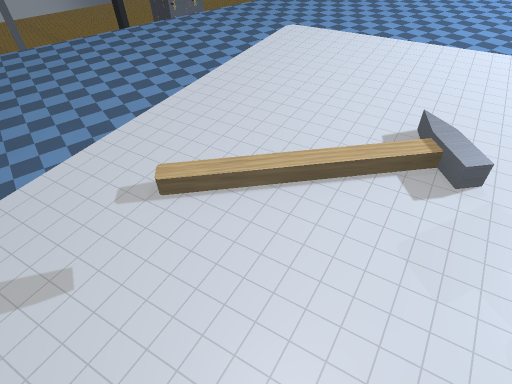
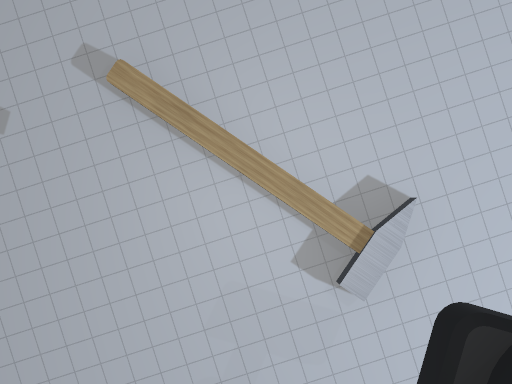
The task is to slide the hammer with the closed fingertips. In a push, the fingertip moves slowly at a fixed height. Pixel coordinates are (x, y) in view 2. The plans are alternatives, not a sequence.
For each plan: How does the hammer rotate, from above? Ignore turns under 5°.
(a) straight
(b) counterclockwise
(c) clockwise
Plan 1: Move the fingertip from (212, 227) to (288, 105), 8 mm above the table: c
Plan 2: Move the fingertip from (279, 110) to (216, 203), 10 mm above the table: b
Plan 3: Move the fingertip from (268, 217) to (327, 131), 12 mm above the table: c
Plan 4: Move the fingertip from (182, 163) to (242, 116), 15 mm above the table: c
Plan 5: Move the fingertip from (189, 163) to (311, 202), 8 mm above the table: c
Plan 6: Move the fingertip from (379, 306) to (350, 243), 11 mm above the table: c
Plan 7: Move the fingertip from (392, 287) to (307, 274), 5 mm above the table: c
